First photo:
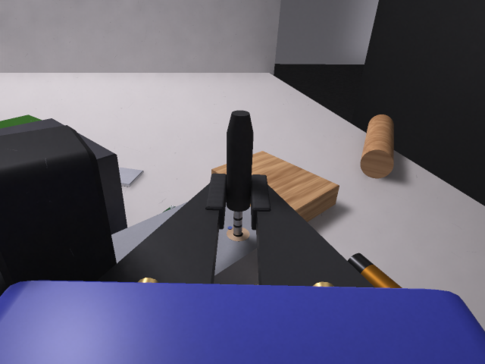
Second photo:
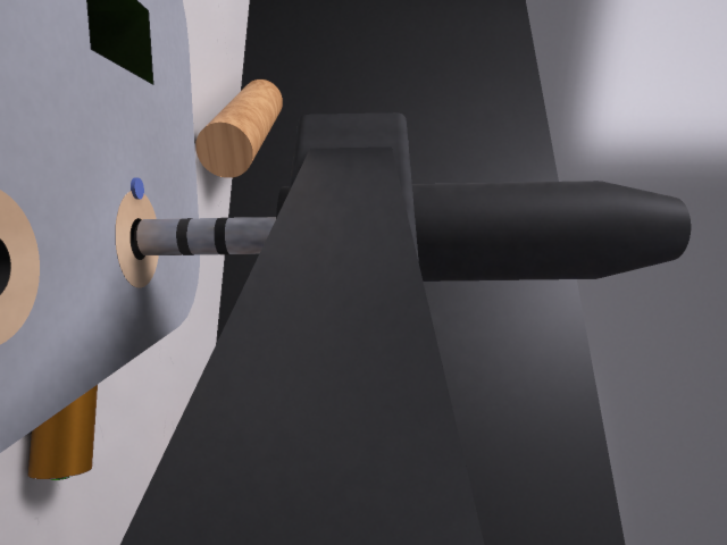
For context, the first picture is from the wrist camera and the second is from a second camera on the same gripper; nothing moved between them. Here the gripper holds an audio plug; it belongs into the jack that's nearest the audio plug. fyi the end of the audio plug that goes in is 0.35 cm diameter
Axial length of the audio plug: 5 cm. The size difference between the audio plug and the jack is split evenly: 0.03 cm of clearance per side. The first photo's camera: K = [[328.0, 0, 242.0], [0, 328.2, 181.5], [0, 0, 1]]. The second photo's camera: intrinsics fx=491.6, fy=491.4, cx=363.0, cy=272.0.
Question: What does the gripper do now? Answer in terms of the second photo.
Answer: It's lined up and straight, so guide it straight in.

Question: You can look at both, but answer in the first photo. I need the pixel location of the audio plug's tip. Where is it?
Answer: (237, 233)

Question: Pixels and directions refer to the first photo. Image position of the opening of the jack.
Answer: (238, 233)

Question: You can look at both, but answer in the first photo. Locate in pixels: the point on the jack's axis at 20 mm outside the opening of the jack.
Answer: (240, 191)

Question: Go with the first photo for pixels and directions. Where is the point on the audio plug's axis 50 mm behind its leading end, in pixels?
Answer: (240, 114)

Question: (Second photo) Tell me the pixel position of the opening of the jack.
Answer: (139, 239)

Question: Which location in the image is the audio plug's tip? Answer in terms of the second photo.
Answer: (140, 237)

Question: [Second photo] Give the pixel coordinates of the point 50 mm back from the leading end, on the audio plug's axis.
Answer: (666, 229)

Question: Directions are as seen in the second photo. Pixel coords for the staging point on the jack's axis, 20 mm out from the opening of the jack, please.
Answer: (346, 237)

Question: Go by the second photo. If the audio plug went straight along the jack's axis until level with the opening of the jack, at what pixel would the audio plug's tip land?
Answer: (138, 237)

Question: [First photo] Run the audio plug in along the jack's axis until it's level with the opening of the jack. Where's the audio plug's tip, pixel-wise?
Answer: (237, 233)
